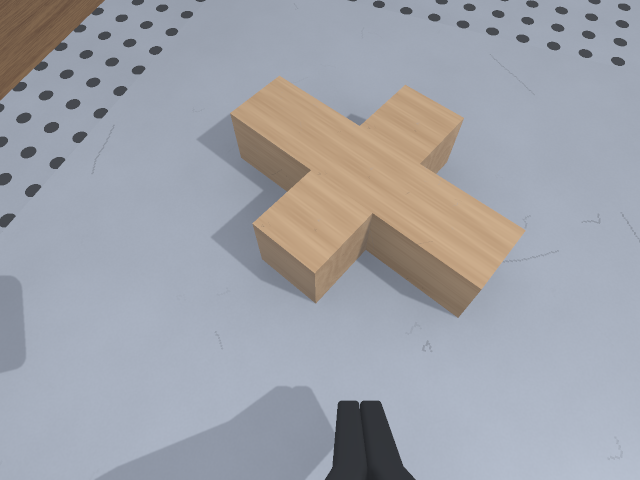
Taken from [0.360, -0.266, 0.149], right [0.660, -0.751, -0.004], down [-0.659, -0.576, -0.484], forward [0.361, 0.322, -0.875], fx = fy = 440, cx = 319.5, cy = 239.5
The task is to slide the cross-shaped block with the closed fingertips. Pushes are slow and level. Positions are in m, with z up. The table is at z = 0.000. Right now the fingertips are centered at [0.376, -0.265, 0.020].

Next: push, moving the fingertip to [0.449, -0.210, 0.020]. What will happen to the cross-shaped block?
It slides along with almost no turn.

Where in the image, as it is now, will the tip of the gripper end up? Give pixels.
[367, 163]

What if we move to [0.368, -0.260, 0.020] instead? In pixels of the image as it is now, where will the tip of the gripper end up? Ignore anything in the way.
[324, 440]

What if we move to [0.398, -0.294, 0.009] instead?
[484, 443]
